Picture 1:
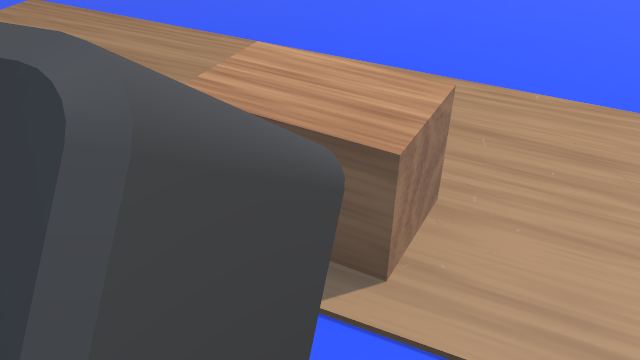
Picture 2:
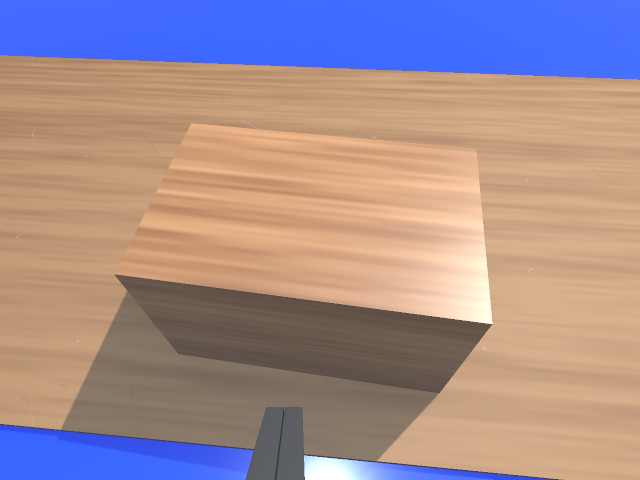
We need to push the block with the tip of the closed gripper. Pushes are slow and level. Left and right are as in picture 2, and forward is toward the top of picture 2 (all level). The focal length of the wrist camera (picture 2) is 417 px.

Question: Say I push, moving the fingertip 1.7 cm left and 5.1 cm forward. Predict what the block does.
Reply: It slides, and turns clockwise by about 25° (seen from above).
